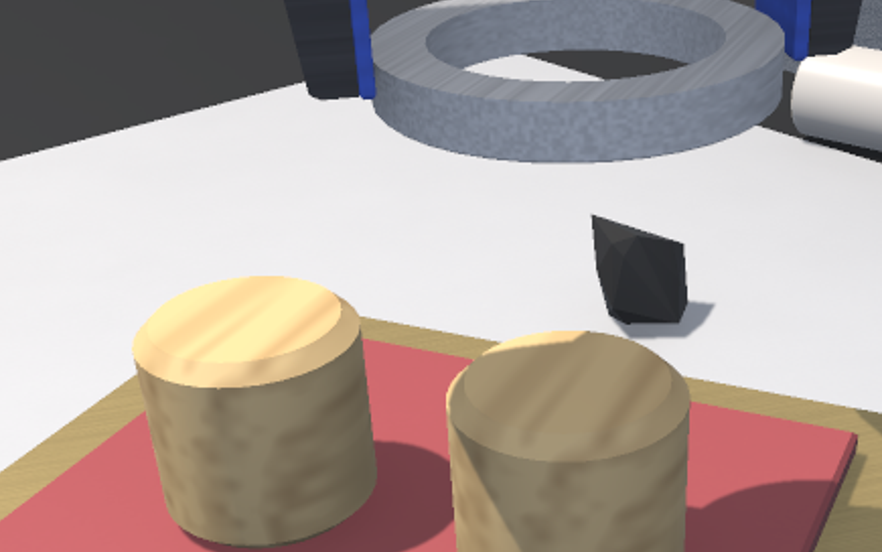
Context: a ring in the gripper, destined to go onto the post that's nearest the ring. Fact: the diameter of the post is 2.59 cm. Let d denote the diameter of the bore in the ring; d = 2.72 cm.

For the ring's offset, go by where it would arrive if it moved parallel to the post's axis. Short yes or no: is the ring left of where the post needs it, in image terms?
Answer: No
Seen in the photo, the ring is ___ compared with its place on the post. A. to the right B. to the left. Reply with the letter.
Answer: A
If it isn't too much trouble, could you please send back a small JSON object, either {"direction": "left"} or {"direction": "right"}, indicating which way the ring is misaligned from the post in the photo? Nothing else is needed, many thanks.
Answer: {"direction": "right"}
